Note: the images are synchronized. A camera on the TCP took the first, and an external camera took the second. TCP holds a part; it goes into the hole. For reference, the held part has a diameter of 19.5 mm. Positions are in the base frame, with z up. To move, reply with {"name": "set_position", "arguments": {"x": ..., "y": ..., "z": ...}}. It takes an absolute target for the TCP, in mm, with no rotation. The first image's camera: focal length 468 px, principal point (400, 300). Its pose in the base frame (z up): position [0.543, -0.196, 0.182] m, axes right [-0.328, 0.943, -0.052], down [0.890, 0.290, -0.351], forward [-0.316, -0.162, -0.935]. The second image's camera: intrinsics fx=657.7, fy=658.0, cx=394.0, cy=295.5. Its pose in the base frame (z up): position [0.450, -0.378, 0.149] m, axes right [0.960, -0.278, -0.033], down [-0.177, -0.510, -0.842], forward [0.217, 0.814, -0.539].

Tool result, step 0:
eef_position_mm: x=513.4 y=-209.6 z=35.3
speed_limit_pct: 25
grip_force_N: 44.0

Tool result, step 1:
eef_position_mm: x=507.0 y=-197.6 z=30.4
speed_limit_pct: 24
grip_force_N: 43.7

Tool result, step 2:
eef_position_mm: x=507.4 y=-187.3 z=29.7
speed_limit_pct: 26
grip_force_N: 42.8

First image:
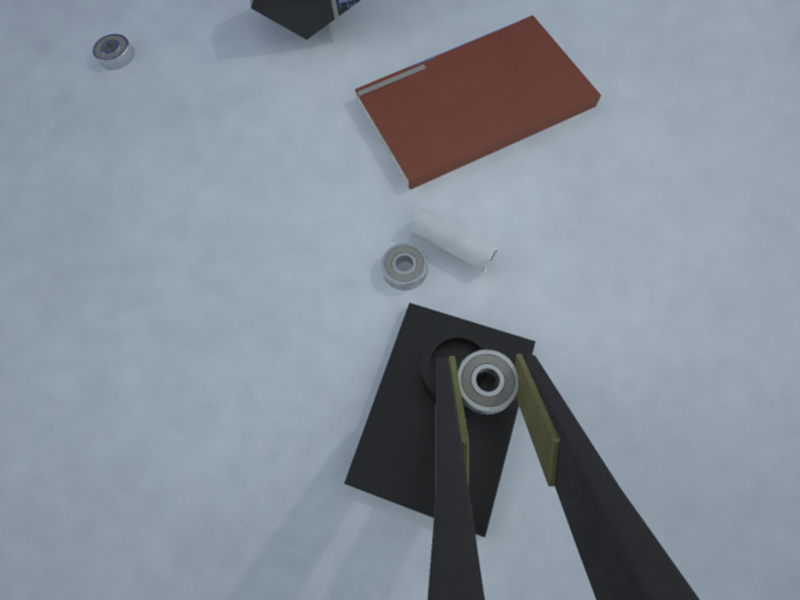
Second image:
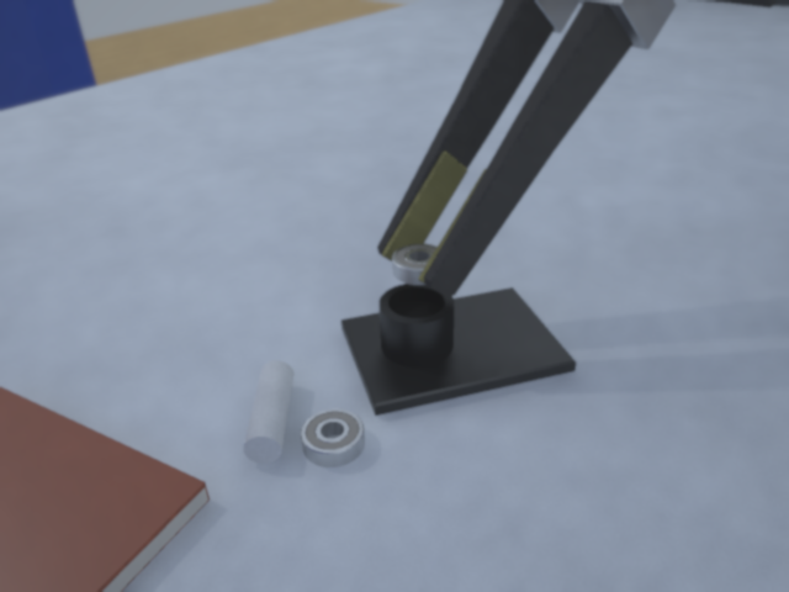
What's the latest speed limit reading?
26%

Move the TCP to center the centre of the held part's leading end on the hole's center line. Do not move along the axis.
{"name": "set_position", "arguments": {"x": 502.9, "y": -197.1, "z": 29.7}}

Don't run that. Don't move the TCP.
{"name": "set_position", "arguments": {"x": 507.4, "y": -187.3, "z": 29.7}}

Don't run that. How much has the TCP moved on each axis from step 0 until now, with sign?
x=-6.0 y=22.3 z=-5.6
